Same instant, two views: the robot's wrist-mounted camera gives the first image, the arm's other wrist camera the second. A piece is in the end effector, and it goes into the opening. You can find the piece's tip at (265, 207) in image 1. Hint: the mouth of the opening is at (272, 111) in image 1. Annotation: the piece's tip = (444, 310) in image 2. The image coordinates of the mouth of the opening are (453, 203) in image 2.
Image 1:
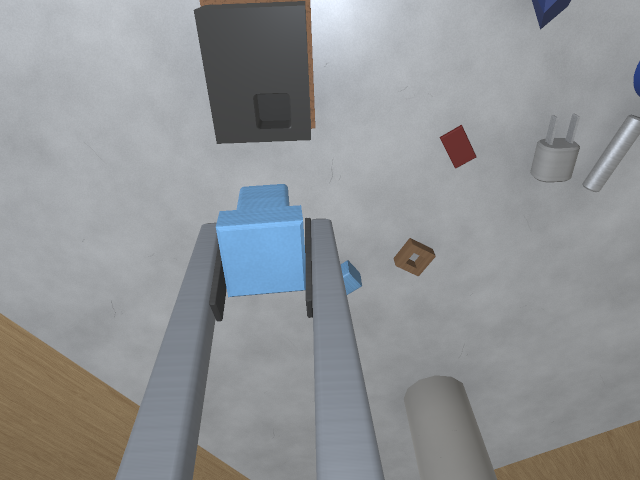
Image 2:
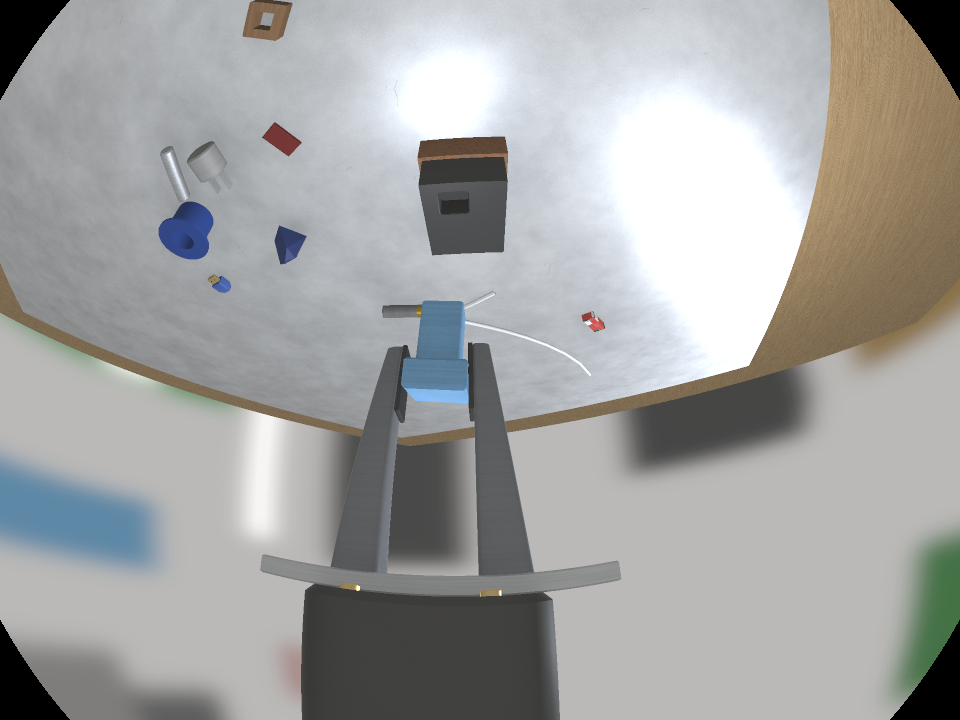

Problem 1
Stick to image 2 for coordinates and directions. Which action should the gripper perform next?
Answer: Swing the piece's rear end 4 degrees right and 4 degrees to the near side, pivoting on its tip. Shift the piece 3.4 mm right and 10.2 mm to the far side. Then push it straight in.
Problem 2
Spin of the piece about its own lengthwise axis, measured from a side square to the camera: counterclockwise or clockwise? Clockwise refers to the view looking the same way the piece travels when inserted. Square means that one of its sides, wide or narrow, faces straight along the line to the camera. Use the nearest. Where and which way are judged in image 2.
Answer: Counterclockwise
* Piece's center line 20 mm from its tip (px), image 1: (265, 233)
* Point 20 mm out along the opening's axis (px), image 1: (269, 124)
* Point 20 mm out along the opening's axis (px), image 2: (453, 226)
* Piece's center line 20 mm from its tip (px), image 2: (440, 354)
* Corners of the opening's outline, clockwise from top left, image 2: (437, 193), (467, 191), (469, 213), (440, 214)
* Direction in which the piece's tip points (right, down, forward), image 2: [0.04, -0.94, 0.33]
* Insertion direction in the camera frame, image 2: [-0.04, -0.92, 0.39]
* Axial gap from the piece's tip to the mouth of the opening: 80.8 mm
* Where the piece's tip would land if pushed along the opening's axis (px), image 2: (448, 190)
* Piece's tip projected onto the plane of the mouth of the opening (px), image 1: (279, 131)
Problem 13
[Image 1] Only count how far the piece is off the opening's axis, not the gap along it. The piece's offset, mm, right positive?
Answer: 5.2 mm
